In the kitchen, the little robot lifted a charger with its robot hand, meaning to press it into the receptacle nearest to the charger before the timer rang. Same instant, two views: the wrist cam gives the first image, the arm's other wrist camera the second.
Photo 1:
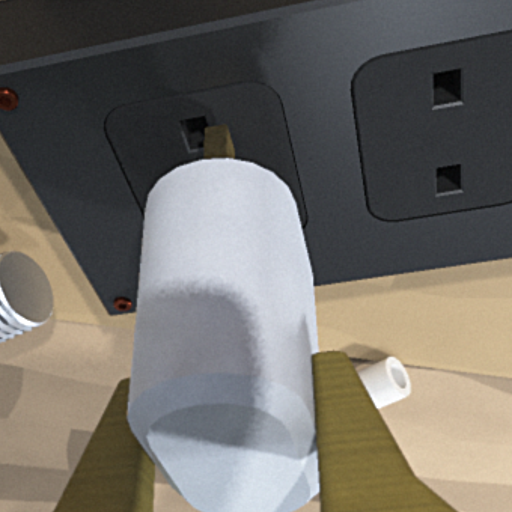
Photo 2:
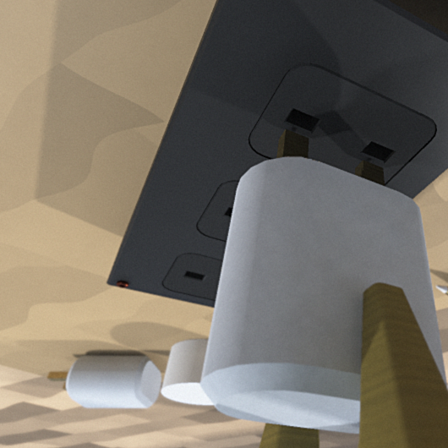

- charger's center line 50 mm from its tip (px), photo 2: (331,350)
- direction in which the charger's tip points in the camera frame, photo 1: [-0.01, -0.82, 0.58]
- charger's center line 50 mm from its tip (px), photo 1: (234,406)
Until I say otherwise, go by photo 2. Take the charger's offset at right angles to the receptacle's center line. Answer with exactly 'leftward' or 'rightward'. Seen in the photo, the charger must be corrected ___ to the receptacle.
rightward
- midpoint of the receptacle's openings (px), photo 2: (341,137)
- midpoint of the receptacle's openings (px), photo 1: (212,178)
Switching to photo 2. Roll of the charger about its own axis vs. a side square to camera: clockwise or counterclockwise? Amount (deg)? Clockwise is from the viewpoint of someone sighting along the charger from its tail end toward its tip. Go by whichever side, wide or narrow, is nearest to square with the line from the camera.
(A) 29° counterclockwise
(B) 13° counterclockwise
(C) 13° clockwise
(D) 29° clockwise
D
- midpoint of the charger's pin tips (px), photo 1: (233,181)
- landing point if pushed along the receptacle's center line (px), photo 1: (233,174)
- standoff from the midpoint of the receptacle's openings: 2 mm
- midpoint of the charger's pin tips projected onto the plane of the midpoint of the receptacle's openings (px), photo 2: (332,147)
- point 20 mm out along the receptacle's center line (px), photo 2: (342,200)
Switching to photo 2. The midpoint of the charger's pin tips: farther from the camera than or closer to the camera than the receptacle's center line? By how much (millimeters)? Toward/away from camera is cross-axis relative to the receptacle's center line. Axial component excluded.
farther, 4 mm
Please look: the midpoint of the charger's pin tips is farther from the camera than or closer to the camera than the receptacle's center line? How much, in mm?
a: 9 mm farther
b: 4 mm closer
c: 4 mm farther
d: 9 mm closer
c
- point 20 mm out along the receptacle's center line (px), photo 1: (210,256)
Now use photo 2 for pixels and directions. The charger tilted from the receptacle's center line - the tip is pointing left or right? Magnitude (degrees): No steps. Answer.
0°
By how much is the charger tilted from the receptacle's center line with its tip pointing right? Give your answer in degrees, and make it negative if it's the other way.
0
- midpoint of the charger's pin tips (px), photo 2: (332,152)
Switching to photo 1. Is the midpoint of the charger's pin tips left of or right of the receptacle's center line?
right
